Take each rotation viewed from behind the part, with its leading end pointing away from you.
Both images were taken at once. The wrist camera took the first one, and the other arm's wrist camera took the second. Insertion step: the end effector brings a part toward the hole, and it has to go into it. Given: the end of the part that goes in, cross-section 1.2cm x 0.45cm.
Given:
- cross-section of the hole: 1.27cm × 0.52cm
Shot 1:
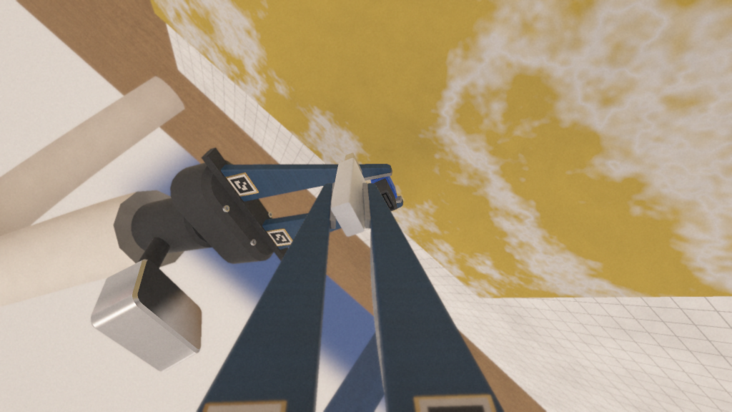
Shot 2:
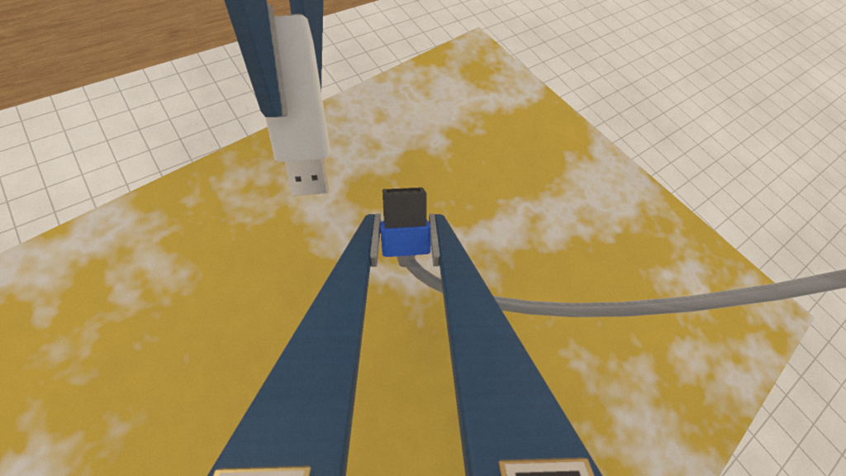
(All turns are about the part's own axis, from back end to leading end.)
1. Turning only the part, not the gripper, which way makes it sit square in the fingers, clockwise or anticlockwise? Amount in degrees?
24 degrees clockwise
